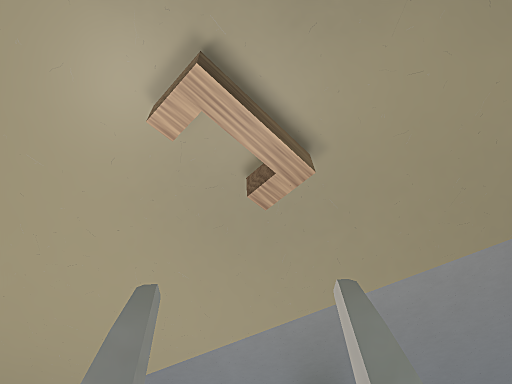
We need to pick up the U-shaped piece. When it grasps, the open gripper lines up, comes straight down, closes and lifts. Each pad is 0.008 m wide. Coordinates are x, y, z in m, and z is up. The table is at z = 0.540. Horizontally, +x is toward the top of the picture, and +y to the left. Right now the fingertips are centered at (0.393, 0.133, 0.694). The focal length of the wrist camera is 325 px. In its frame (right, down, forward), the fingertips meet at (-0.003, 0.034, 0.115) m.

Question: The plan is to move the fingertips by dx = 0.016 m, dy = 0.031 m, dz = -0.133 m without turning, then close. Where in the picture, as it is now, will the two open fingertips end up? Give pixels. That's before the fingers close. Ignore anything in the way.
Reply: (143, 97) and (241, 97)

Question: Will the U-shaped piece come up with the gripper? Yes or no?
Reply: No

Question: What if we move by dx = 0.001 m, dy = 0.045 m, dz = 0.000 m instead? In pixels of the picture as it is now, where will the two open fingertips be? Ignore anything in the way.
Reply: (24, 293) and (207, 288)

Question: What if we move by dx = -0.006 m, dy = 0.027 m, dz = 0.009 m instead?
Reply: (75, 325) and (259, 319)

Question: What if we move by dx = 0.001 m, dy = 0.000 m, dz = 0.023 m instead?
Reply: (143, 354) and (353, 346)

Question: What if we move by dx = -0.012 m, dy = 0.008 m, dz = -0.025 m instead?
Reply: (157, 257) and (299, 254)

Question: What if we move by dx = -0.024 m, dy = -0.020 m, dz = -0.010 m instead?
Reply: (222, 301) and (367, 296)

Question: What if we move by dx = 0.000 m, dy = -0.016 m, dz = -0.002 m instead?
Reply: (205, 282) and (376, 277)

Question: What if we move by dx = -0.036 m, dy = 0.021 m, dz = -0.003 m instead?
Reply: (124, 337) and (271, 332)

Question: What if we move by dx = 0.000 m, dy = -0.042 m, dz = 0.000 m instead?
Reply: (280, 284) and (450, 280)
